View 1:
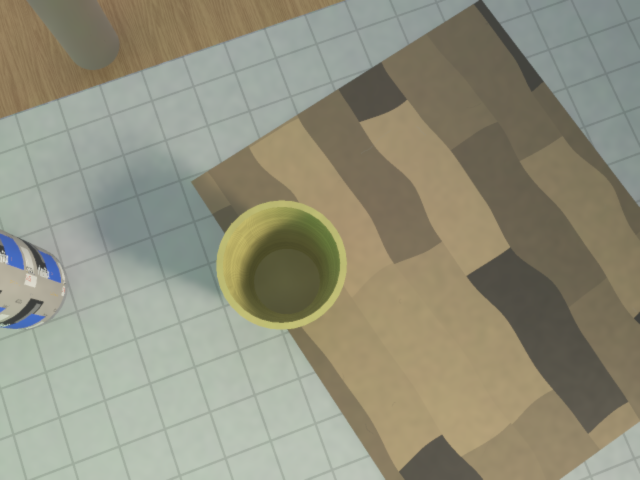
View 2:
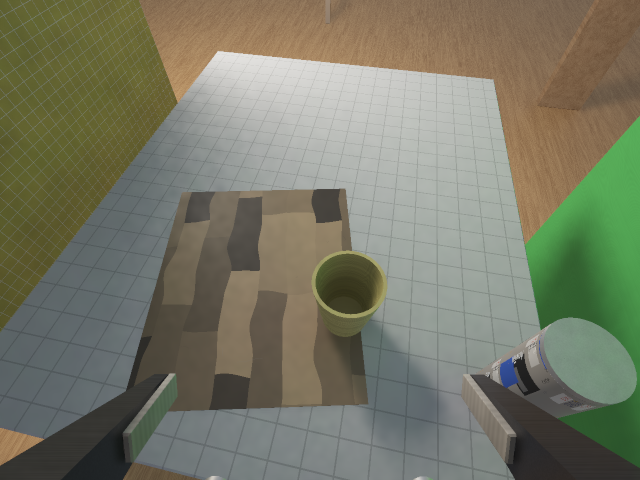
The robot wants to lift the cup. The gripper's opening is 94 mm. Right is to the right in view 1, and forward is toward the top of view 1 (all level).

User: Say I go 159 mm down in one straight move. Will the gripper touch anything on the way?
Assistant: No.
